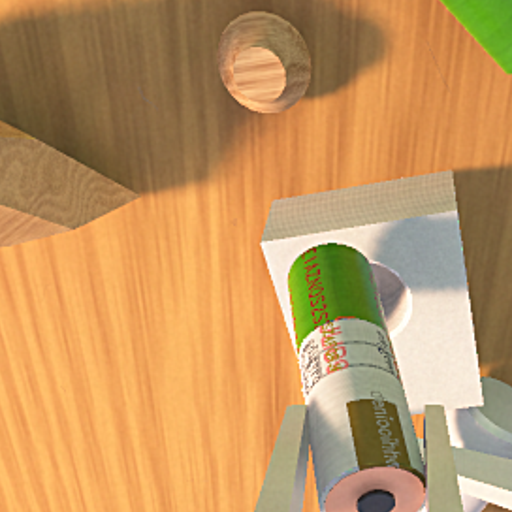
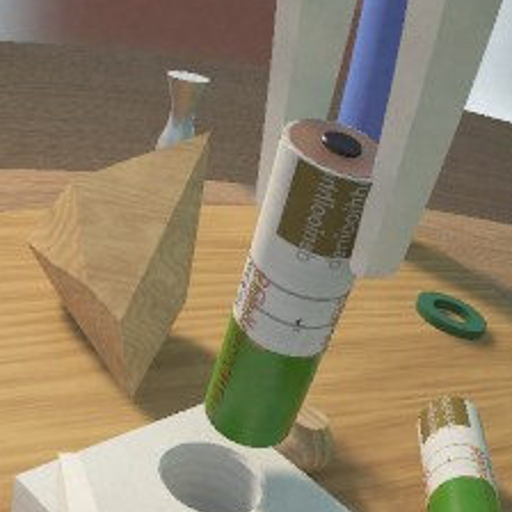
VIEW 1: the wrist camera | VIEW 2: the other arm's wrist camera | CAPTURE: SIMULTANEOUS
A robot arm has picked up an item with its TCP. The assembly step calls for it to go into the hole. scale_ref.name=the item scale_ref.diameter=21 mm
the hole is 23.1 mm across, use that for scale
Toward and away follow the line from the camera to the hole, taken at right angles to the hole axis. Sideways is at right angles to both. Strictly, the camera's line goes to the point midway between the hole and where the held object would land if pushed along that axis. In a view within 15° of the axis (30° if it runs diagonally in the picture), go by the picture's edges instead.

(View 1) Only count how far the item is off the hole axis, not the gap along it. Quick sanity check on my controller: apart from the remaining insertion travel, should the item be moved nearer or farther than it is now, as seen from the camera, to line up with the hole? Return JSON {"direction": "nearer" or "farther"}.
{"direction": "farther"}
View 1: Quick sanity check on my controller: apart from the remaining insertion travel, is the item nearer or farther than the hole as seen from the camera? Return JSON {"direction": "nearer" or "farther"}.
{"direction": "nearer"}
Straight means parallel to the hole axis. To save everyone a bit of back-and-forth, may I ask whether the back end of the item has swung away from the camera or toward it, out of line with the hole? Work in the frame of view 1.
Away
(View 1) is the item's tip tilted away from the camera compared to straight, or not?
no
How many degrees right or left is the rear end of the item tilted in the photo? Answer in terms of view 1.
11.1° right.
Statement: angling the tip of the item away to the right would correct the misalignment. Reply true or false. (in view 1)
true
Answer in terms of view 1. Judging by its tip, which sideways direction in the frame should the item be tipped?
Right
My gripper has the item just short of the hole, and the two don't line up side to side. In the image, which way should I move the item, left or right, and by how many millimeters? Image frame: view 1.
Right, 9 mm
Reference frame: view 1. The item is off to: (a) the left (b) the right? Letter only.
a
